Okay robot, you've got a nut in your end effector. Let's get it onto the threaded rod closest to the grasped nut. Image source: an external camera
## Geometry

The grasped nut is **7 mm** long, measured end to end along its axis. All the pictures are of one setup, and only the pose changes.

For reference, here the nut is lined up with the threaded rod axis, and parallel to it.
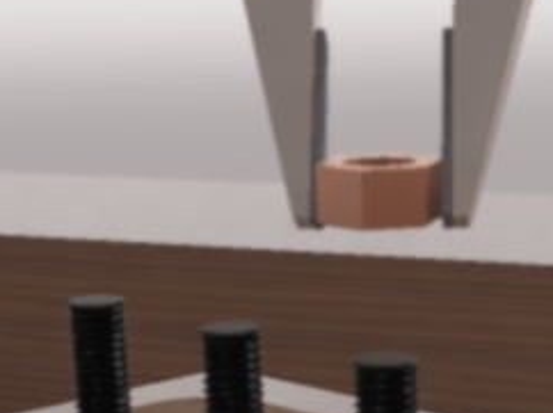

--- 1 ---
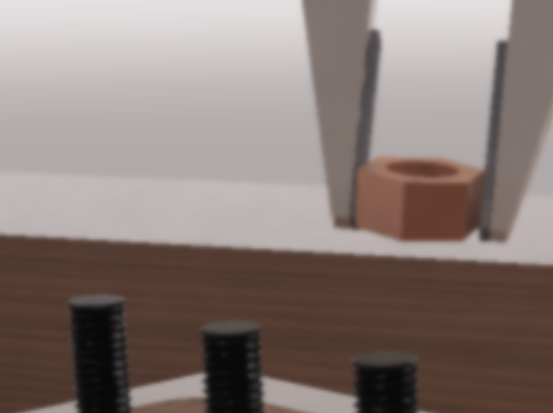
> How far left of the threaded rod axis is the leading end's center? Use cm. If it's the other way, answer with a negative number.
-0.43
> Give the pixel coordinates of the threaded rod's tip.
[385, 357]
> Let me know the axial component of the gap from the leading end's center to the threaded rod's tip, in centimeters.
1.53 cm

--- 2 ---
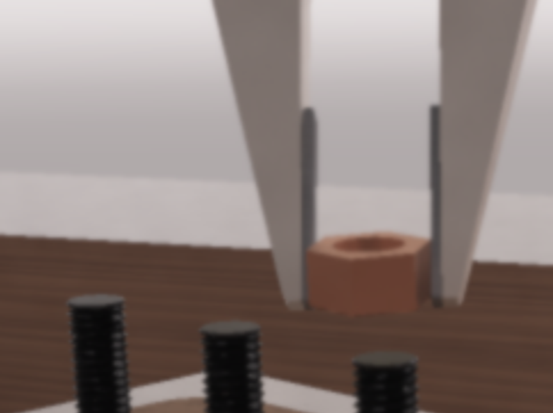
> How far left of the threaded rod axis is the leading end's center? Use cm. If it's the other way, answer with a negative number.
+0.14
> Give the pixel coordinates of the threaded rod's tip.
[385, 357]
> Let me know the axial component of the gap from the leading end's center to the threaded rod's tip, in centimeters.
0.66 cm
